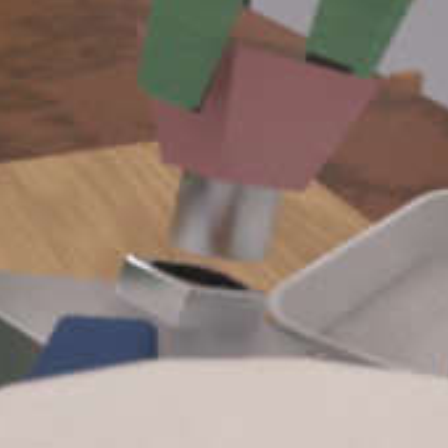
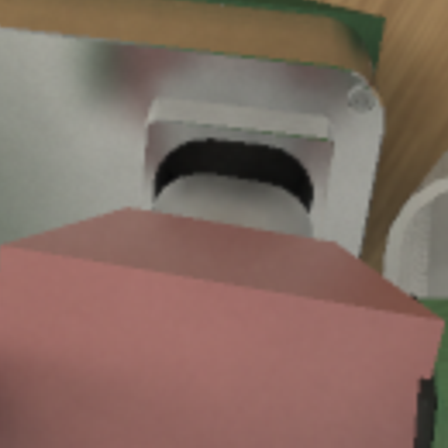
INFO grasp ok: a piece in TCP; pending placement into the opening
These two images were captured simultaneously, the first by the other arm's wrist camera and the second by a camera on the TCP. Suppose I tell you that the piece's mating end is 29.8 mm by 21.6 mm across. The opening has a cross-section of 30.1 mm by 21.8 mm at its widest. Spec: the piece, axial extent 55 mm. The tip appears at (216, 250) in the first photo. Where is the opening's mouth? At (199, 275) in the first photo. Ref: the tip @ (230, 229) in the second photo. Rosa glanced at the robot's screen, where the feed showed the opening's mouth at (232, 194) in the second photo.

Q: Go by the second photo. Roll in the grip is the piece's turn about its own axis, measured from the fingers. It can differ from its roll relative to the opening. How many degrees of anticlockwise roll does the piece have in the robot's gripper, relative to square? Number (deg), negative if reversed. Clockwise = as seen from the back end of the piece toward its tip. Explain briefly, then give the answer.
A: Across its tip, its midline runs from (154, 216) to (307, 242)
Square in the fingers, that would run from (154, 226) to (308, 232)
So it's rolled about 8° clockwise
Final answer: -8

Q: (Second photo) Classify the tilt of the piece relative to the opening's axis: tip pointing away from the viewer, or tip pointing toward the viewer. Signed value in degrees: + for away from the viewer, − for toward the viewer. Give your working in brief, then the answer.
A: If it were straight, the piece would be seen about 29° from end-on
It's seen about 26° from end-on
Its back end leans 29 - 26 = 3° toward the viewer, so its tip points away from the viewer
Final answer: +3

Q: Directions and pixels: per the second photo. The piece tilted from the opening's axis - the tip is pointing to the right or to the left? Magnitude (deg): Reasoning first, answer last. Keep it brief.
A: Tip at (230, 229)
50 mm back along its center line: (203, 385)
If it were straight, that would be at (222, 403)
The difference has a component of 19.1 px to the left
At about 7.19 px/mm, that's 19.1 / 7.19 = 2.7 mm
Its back end leans asin(2.7 / 50) = 3° that way, so its tip points to the right
Final answer: right, 3 degrees

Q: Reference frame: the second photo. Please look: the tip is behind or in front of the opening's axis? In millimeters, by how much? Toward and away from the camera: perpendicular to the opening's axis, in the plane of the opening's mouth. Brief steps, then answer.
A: The second photo: tip at (230, 229), opening at (232, 194)
The first photo: tip at (216, 250), opening at (199, 275)
Let g be the gap along the axis, d the offset away from the second photo's camera, and s the offset to the right in the second photo
s ≈ 0.0 mm
In the second photo it looks 6.5 mm out along the axis: 0.45 g + 0.89 d = 6.5
In the first photo it looks 7.9 mm out along the axis: 0.98 g - 0.11 d + 0.14 s = 7.9
Solving: g = 8.4 mm, d = 3.1 mm
Final answer: behind, 3.1 mm

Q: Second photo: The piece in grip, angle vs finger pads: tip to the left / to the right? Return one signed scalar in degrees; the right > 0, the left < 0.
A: +3

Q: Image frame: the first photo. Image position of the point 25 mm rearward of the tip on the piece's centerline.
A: (237, 162)

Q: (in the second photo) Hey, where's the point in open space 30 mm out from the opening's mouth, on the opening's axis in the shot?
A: (228, 278)

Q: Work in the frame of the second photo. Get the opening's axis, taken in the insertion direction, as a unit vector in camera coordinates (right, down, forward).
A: [0.05, -0.40, 0.92]

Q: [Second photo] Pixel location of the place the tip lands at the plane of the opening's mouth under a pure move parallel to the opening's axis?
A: (232, 208)

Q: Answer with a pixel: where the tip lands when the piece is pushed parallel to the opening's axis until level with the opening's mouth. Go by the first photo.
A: (207, 279)

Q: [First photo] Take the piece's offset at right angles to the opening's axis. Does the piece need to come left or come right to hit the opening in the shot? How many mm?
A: Left, 2.4 mm

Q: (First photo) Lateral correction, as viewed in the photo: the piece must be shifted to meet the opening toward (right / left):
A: Left
